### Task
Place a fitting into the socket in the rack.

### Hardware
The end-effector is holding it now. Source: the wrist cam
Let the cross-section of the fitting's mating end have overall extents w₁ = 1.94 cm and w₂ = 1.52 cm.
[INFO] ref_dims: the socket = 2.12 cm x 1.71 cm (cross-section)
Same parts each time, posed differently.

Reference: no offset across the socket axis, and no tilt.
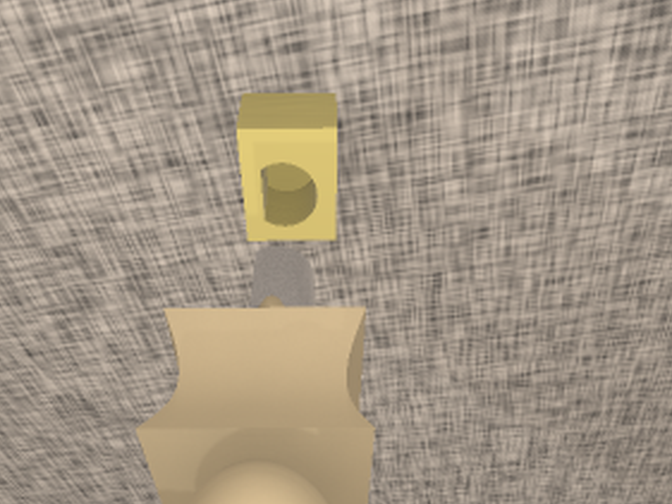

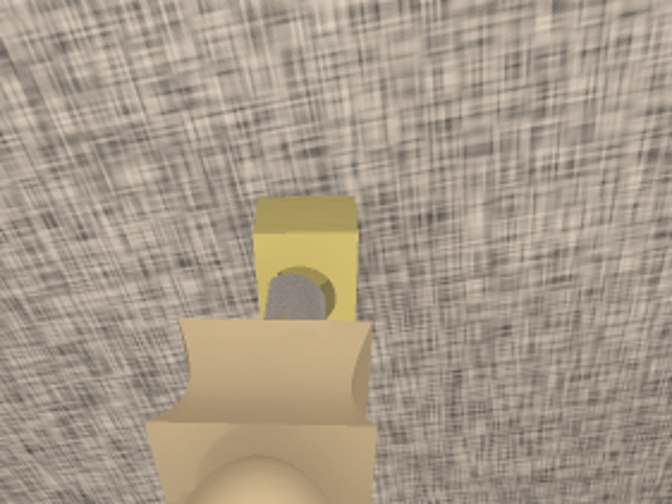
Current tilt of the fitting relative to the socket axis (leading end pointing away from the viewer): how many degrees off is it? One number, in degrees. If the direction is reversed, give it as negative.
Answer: 0
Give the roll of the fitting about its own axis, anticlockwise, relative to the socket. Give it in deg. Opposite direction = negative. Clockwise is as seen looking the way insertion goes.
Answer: 0
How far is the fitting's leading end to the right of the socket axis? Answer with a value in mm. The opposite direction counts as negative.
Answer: -2.4
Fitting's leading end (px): [291, 302]

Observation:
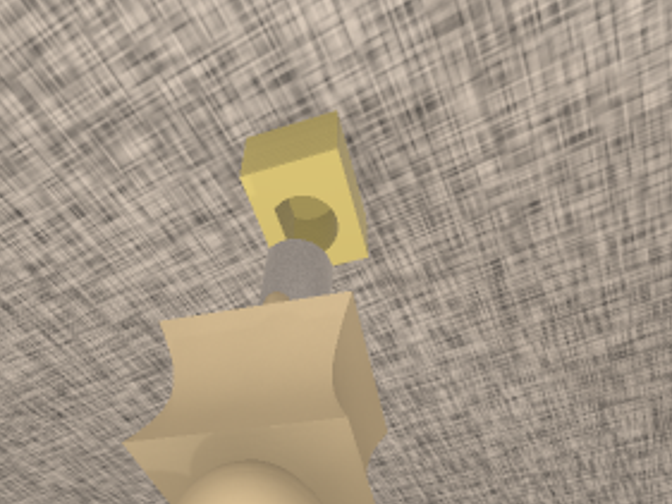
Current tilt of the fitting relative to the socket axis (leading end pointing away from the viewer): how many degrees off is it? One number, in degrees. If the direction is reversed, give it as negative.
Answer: -1
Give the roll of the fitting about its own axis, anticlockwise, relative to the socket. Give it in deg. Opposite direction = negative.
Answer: -3
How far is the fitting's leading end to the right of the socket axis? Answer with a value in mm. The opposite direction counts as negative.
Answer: -1.2
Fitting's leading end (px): [297, 268]

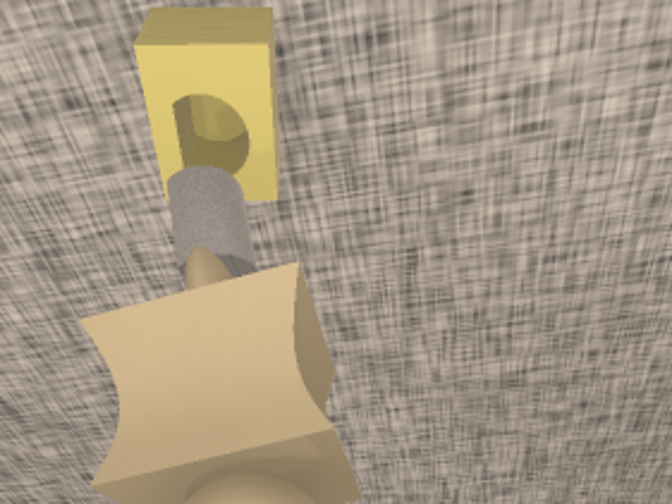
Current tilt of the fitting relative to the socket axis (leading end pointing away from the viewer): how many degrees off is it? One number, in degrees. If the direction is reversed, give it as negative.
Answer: -13
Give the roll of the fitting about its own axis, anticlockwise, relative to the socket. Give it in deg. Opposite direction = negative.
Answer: 11
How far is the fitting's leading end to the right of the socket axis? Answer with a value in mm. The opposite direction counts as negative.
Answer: 1.9
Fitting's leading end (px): [201, 196]

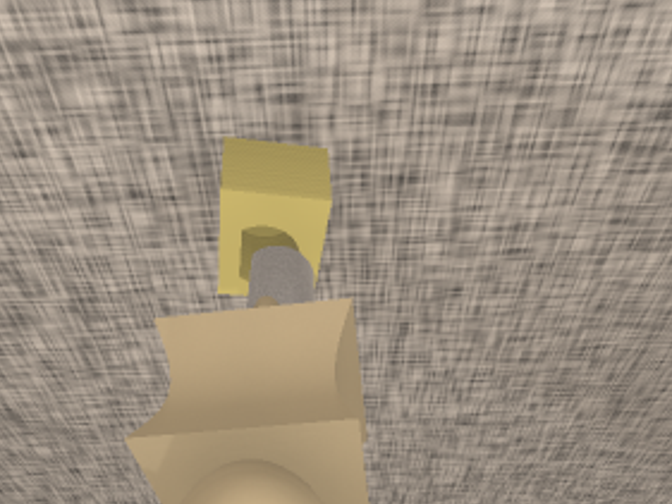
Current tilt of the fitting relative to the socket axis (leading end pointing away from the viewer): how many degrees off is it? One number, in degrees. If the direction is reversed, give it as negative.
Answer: 6
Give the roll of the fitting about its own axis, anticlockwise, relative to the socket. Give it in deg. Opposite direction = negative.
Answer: 16
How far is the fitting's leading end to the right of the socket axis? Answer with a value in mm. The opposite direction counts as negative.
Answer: 4.3
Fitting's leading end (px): [278, 275]

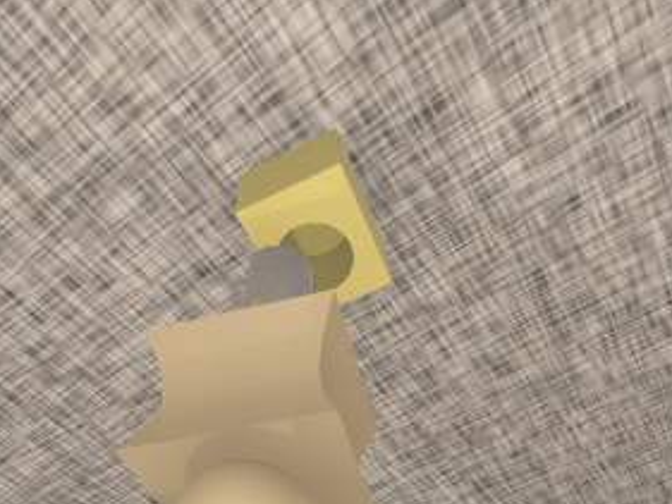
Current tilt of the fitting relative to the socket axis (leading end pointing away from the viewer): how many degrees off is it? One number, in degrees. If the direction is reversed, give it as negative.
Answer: -5
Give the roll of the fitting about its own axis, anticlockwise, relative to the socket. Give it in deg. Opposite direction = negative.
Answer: -9
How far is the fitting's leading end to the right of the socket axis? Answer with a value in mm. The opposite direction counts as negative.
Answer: -9.8
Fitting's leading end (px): [278, 275]
